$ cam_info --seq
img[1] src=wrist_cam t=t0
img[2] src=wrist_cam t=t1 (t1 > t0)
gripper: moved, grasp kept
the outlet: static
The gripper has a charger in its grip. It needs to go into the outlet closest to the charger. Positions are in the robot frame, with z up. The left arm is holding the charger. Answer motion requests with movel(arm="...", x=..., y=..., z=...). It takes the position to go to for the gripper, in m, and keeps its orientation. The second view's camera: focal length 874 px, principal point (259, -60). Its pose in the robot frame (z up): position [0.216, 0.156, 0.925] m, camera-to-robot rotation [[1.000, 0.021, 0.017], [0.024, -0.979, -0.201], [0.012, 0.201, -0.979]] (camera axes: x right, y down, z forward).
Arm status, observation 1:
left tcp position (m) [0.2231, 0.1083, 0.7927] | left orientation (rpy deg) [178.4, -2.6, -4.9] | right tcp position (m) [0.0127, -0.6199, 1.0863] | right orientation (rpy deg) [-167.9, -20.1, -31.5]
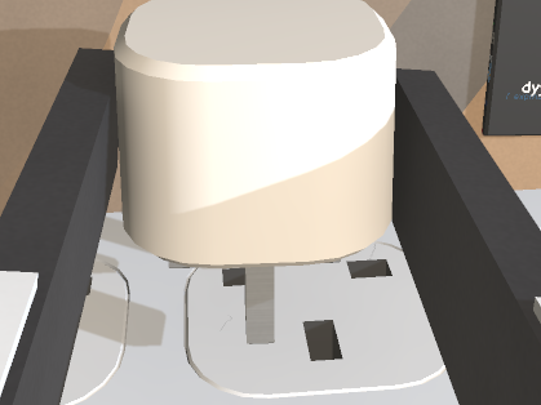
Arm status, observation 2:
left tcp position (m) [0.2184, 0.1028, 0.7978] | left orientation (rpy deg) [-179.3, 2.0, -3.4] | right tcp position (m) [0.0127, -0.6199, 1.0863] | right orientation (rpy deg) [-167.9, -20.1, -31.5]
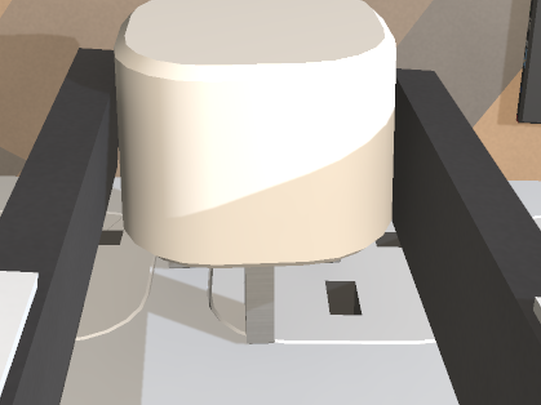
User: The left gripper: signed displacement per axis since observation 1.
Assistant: [-0.0047, -0.0055, 0.0051]
